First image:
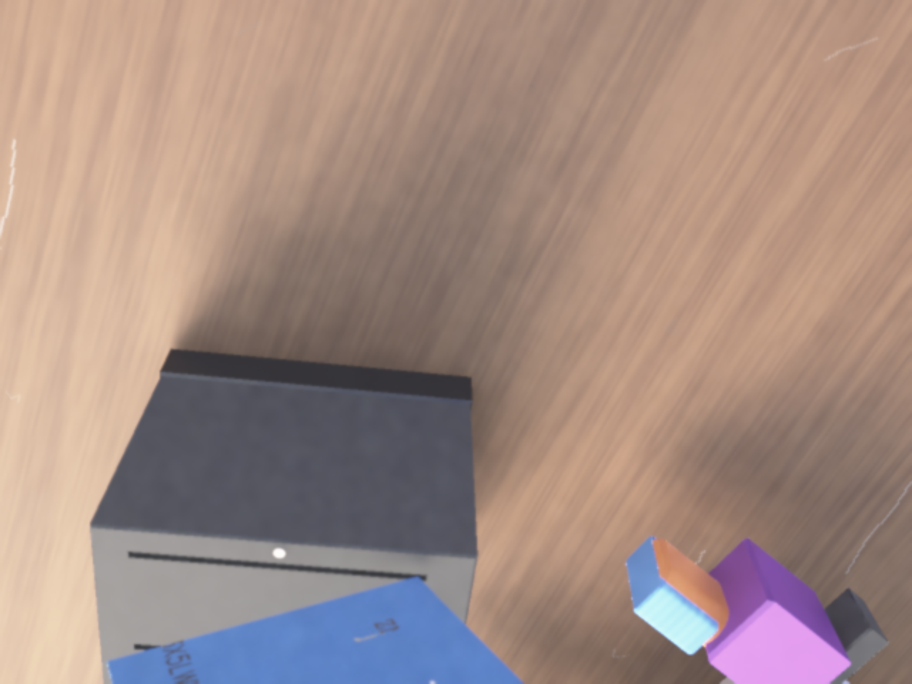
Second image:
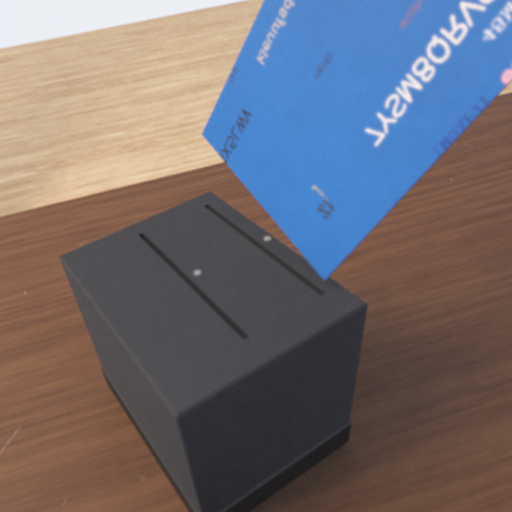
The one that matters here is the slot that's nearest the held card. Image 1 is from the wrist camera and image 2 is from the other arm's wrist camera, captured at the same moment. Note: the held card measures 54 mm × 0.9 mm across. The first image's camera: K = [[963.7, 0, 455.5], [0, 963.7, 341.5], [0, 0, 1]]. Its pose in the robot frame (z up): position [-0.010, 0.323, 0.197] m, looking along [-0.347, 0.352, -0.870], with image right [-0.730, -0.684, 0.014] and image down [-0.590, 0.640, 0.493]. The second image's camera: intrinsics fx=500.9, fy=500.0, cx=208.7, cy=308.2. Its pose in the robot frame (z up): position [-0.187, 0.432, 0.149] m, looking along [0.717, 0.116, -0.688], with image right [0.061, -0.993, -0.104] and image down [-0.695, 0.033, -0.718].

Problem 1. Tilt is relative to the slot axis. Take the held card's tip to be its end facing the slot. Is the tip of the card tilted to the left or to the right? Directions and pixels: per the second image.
The tip is tilted to the left.
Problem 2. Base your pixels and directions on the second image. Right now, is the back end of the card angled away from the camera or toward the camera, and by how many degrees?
Toward the camera, 8 degrees
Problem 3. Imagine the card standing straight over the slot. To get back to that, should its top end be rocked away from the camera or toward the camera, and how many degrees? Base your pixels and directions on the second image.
Away from the camera, 8 degrees.
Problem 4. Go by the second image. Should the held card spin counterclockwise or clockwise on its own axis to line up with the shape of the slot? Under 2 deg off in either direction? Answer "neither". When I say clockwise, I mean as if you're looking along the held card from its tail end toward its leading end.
Clockwise
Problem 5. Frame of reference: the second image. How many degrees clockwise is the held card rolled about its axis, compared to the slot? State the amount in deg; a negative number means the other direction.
-6
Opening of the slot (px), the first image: (279, 566)
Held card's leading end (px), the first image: (272, 617)
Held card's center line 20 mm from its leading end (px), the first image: (306, 674)
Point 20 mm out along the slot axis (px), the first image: (261, 650)
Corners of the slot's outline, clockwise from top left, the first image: (132, 551), (422, 574), (421, 580), (132, 558)
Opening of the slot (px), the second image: (257, 244)
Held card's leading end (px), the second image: (260, 203)
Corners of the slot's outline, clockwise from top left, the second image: (205, 207), (209, 205), (323, 291), (319, 294)
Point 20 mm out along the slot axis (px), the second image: (254, 181)
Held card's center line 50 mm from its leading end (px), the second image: (381, 16)
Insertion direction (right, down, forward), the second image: [0.10, 0.72, 0.69]
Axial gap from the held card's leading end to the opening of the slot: 13 mm
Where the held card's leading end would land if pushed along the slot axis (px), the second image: (261, 244)
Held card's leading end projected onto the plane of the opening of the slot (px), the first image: (283, 563)
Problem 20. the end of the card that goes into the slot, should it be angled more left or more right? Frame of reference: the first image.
right
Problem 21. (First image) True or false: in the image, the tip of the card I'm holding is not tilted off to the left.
False
